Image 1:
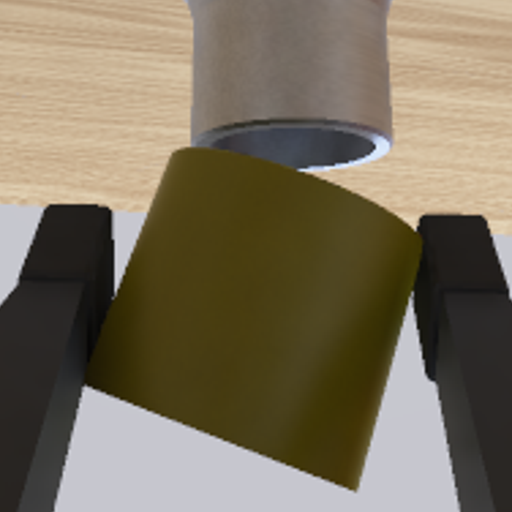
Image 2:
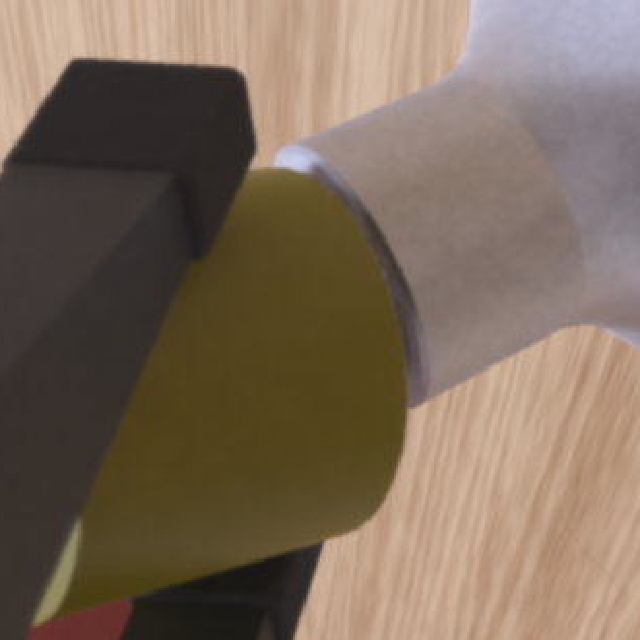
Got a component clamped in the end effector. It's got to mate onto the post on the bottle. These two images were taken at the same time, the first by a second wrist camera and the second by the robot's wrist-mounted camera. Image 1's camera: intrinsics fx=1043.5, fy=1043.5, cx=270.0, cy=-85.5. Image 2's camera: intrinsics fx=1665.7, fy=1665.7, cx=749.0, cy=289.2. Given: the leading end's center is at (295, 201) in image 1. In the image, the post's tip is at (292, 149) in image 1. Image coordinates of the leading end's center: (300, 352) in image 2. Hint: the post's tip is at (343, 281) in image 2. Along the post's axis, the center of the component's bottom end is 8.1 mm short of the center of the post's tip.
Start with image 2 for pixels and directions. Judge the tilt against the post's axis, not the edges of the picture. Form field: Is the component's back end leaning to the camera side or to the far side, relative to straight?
The back end leans 14° to the camera side.

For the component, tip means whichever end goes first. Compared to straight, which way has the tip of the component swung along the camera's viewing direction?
Away from the camera

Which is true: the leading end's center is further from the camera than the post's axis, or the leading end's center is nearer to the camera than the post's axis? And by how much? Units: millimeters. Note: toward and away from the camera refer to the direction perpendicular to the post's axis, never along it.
4.3 mm nearer

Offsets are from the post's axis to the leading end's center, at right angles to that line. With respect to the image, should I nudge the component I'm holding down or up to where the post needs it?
up

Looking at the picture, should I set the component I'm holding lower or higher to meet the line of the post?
higher

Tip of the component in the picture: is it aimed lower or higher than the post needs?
lower

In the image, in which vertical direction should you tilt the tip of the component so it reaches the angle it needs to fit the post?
Up
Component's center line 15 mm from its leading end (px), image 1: (255, 320)
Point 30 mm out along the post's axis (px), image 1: (296, 393)
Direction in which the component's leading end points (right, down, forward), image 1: [0.33, -0.84, 0.43]
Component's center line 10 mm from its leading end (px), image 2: (197, 373)
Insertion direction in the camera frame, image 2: [0.75, -0.42, 0.51]
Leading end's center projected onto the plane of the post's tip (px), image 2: (377, 314)
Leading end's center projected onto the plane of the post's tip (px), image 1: (294, 138)
